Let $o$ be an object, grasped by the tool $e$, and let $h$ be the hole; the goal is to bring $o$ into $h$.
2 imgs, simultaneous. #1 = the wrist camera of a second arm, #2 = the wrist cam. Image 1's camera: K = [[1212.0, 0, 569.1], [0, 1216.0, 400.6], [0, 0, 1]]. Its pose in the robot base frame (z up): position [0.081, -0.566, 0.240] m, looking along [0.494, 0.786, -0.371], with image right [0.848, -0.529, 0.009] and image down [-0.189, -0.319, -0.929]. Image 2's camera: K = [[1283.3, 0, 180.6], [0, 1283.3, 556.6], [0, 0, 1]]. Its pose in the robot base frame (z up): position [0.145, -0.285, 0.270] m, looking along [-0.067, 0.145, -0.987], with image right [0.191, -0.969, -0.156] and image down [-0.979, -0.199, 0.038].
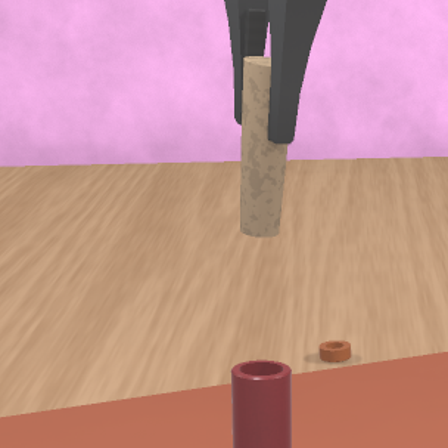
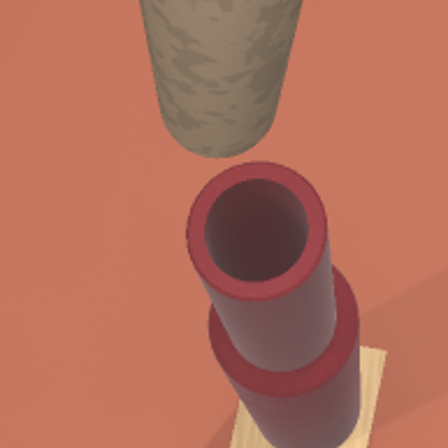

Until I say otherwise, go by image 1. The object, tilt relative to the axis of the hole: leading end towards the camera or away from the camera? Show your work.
If it were straight, the object would be seen about 78° from end-on
It's seen about 72° from end-on
Its back end leans 78 - 72 = 6° towards the camera, so its leading end points away from the camera
Answer: Away

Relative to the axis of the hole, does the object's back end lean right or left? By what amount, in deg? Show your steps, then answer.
Leading end at [259, 231]
30 mm back along its center line: [266, 114]
If it were straight, that would be at [257, 112]
The difference has a component of 8.3 px right
At about 4.17 px/mm, that's 8.3 / 4.17 = 2.0 mm
Its back end leans asin(2.0 / 30) = 4° that way, so its leading end points left
Answer: Right, 4°

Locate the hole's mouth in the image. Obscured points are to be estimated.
[261, 368]

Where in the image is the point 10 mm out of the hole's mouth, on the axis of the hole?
[260, 332]

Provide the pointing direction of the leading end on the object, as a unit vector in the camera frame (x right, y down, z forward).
[-0.16, 0.90, 0.41]

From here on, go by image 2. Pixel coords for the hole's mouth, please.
[256, 230]

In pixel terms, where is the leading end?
[218, 99]

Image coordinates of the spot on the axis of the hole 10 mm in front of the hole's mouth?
[247, 202]

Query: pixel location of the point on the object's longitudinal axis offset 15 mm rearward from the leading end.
[220, 14]

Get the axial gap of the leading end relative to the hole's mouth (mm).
37.1 mm

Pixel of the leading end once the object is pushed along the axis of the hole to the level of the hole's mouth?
[256, 230]

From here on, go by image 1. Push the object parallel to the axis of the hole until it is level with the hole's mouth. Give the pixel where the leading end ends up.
[261, 368]

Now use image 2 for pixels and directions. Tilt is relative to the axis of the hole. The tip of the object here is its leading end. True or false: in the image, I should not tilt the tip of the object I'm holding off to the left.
True
